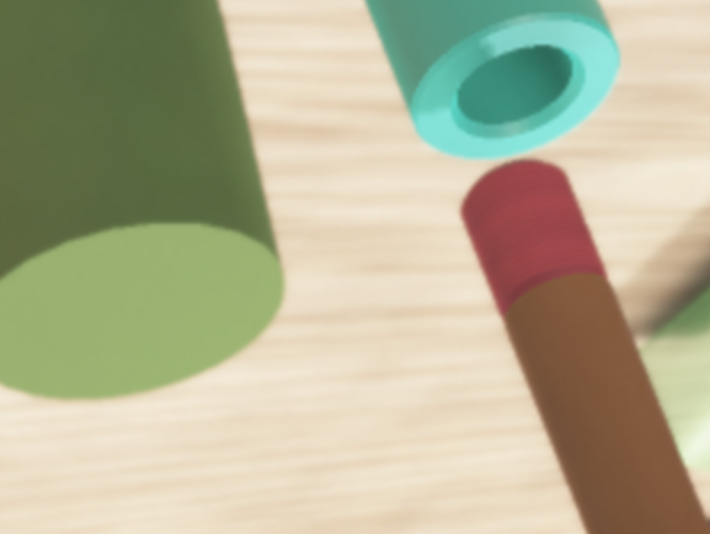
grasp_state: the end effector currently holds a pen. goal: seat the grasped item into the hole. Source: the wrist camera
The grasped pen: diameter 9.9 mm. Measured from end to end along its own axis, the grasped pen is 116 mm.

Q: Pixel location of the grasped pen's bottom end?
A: (510, 187)
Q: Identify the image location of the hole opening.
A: (518, 93)
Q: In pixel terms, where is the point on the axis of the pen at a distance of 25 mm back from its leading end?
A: (615, 448)
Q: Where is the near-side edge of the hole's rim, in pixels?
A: (505, 59)
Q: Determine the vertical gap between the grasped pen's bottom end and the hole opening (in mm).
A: 7.3 mm
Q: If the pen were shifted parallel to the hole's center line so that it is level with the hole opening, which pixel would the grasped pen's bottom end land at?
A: (480, 113)
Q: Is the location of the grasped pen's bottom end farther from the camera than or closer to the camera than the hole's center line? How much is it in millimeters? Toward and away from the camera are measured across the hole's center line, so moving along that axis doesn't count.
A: Farther, 0.6 mm
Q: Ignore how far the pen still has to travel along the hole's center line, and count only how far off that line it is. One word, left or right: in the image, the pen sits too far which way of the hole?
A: left
